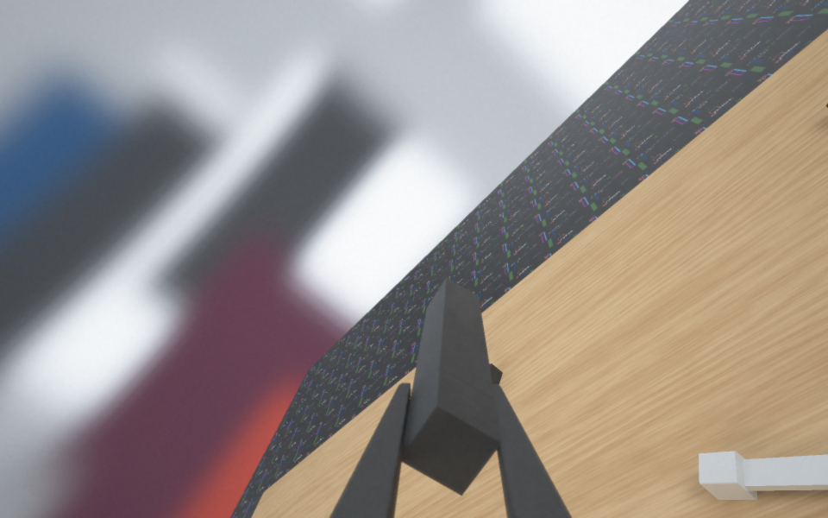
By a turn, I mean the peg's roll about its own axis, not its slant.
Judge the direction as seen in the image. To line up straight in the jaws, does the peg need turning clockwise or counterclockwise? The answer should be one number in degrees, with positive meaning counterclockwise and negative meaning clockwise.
+32

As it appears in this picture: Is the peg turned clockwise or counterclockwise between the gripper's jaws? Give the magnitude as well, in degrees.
Clockwise, 32°
